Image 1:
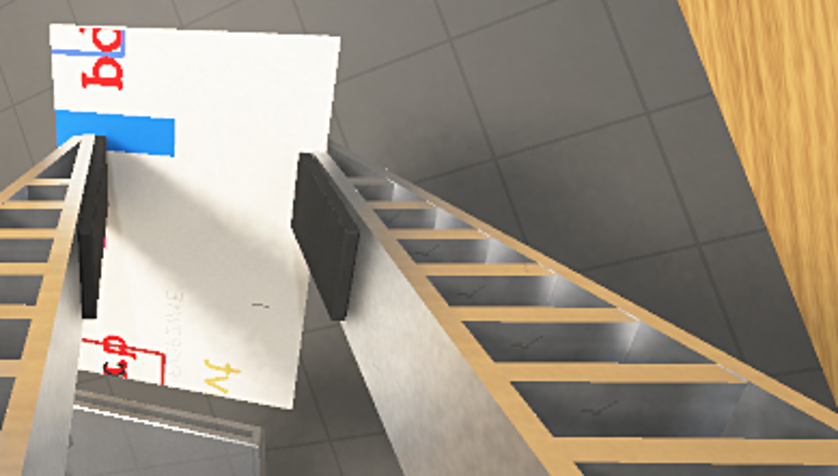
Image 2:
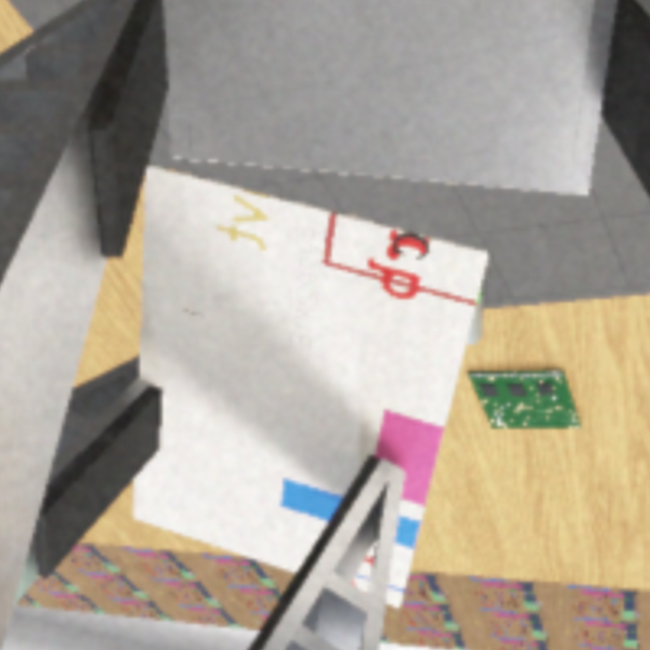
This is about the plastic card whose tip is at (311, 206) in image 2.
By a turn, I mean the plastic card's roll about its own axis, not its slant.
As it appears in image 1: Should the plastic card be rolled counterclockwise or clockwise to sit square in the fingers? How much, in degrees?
counterclockwise, 14°
